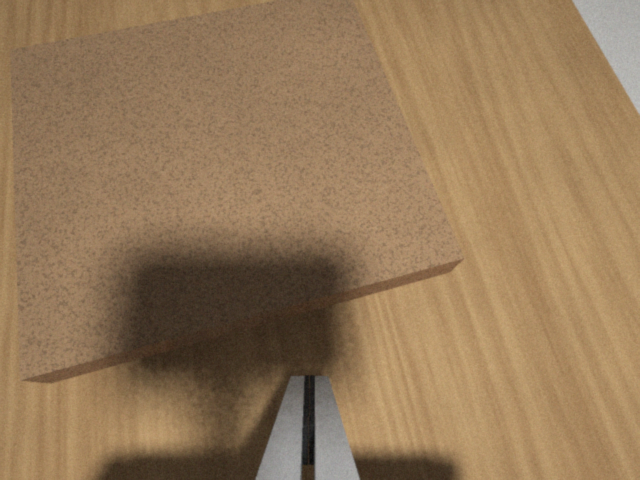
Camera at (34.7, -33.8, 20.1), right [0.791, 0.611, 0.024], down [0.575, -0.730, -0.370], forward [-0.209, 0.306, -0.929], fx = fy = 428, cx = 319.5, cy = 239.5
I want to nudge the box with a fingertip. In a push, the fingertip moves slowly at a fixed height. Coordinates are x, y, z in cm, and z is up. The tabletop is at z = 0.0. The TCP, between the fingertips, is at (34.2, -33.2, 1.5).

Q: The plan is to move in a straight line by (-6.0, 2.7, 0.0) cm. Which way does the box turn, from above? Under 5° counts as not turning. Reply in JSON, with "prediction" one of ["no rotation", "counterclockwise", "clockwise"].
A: {"prediction": "no rotation"}

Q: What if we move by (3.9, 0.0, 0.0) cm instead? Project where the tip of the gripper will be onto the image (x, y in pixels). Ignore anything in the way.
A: (387, 456)

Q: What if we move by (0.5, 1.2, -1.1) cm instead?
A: (335, 376)

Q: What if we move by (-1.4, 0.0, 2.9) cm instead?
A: (279, 363)
